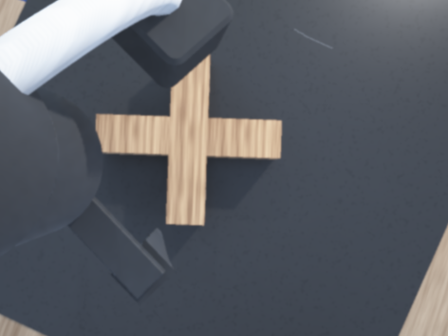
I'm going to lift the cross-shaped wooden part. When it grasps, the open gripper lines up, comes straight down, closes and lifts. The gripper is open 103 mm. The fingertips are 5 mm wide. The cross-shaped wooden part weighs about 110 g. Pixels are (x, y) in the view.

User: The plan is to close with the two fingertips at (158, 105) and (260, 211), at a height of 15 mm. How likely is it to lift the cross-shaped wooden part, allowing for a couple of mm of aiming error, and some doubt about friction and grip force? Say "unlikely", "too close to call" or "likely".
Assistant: likely
